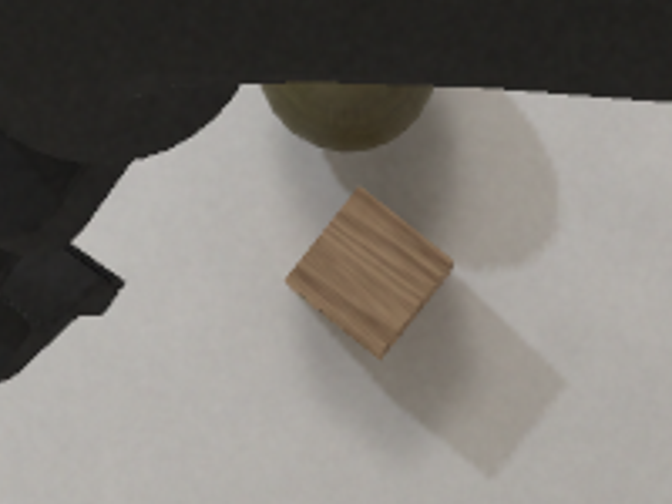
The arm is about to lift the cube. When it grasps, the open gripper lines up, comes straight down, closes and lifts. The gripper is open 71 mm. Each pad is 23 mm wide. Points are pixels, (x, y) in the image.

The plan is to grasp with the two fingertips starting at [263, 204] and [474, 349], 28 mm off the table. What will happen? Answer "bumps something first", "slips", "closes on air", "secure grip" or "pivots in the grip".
secure grip
